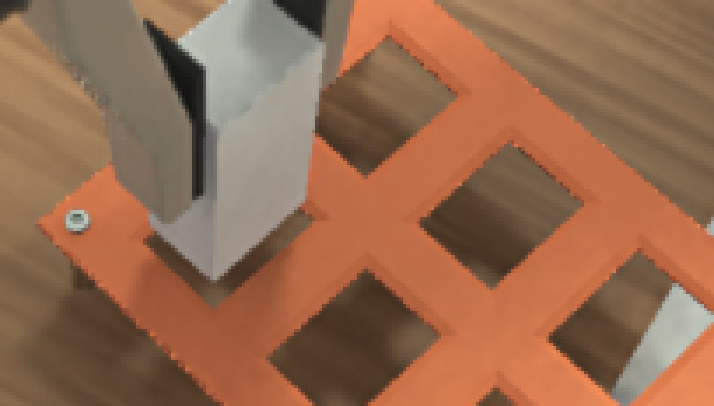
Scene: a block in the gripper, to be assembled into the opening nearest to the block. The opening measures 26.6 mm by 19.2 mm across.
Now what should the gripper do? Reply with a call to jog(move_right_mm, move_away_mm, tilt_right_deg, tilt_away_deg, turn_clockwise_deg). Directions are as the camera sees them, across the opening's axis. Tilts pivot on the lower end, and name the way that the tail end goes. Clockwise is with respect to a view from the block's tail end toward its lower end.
jog(0.4, 0.5, 0, 0, 1)
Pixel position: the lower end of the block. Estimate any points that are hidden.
[227, 214]
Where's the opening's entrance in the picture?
[229, 228]
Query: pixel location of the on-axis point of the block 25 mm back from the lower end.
[230, 146]
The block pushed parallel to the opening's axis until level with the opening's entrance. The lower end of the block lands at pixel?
[227, 230]
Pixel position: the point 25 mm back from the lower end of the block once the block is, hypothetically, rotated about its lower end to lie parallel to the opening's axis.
[230, 146]
